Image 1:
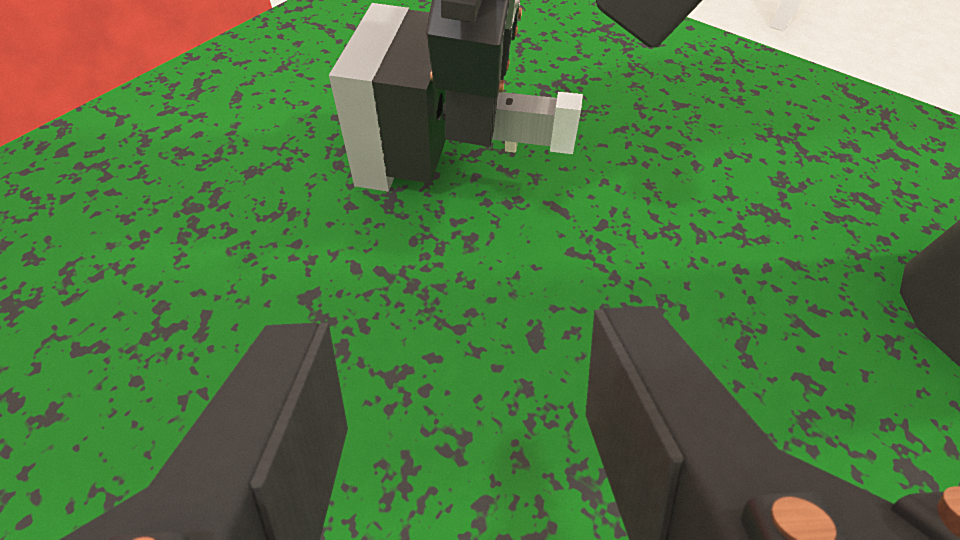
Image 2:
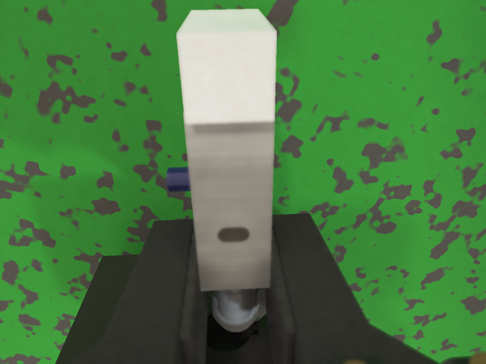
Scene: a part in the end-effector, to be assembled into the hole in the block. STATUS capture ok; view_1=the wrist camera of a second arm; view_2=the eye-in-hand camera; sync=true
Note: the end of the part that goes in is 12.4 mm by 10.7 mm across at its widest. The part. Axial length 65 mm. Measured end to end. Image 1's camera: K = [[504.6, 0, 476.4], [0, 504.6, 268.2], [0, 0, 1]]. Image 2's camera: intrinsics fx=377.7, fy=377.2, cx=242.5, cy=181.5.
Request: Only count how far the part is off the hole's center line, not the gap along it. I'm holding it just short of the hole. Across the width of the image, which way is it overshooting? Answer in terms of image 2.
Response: To the right.

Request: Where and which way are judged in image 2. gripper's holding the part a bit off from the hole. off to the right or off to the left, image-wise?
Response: to the right

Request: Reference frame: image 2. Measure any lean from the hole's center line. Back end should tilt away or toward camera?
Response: away

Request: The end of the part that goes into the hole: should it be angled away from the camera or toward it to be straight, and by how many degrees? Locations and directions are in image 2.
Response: Toward the camera, 3°
